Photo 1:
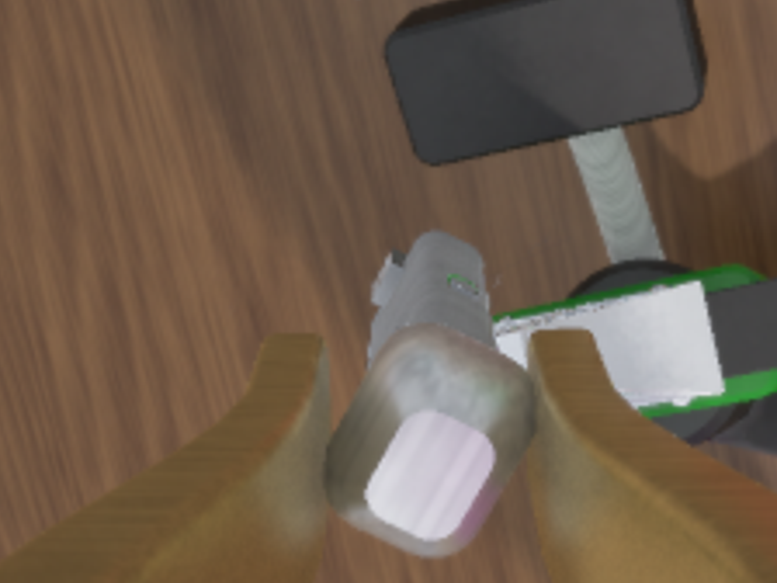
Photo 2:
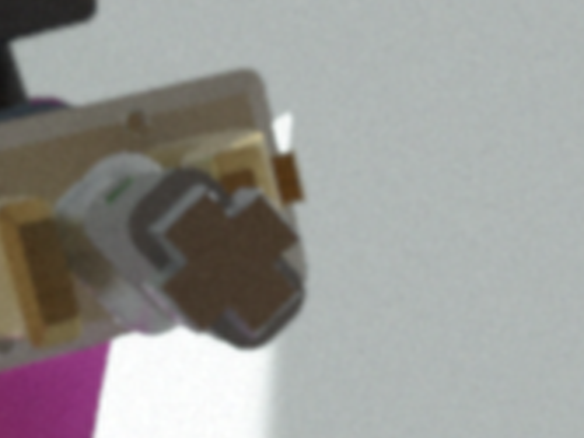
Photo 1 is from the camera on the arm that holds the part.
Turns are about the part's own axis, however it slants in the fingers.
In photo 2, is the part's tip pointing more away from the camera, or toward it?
Toward
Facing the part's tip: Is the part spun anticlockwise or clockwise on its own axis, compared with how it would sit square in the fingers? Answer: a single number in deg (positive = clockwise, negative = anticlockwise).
-28.8
